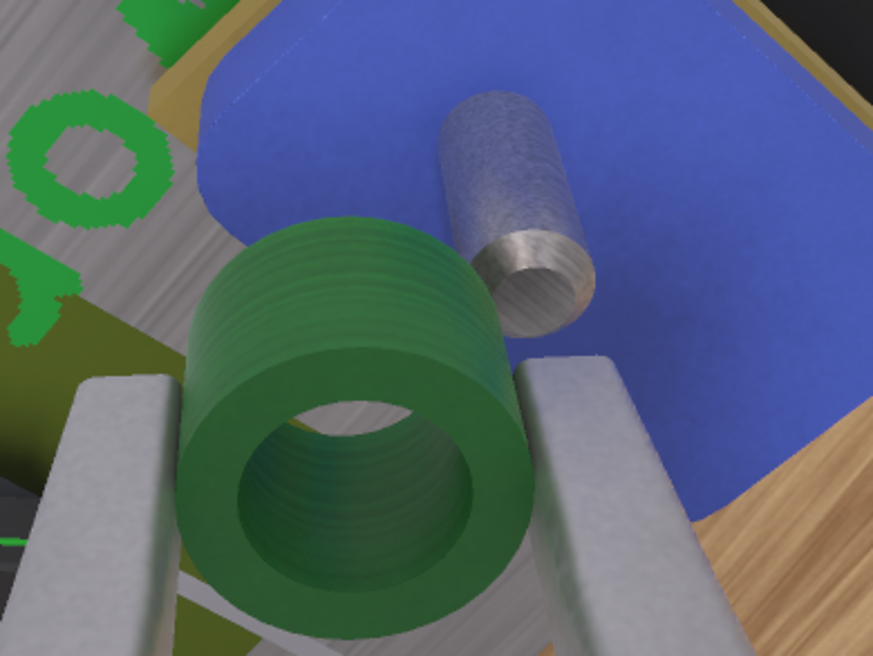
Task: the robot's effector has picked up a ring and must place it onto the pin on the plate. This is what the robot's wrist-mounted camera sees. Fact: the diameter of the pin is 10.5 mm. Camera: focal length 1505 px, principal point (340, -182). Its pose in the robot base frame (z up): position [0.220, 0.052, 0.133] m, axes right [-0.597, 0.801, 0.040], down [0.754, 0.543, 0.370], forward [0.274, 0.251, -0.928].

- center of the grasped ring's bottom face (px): (345, 350)
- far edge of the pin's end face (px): (537, 335)
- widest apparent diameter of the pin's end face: 85 px
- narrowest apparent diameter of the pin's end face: 67 px
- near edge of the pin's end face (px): (529, 267)
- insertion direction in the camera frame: [-0.04, -0.37, 0.93]
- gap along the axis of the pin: 2.7 mm
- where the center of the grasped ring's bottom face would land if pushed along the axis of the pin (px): (343, 326)
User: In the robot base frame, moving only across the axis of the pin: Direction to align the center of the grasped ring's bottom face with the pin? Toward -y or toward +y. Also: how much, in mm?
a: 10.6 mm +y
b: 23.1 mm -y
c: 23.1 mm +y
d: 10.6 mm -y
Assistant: a
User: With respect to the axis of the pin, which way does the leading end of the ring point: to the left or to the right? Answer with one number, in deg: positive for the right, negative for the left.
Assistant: -0.6
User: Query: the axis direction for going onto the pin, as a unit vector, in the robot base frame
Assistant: [0.00, 0.00, -1.00]
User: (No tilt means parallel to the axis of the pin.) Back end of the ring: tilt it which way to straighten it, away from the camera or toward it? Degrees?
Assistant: Away from the camera, 3.5°
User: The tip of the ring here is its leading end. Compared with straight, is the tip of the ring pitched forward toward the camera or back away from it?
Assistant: The tip is pitched back away from the camera.
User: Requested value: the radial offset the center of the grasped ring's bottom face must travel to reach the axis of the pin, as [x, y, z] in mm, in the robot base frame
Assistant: [-10.3, 10.6, 0.0]
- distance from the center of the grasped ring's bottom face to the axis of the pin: 14.8 mm
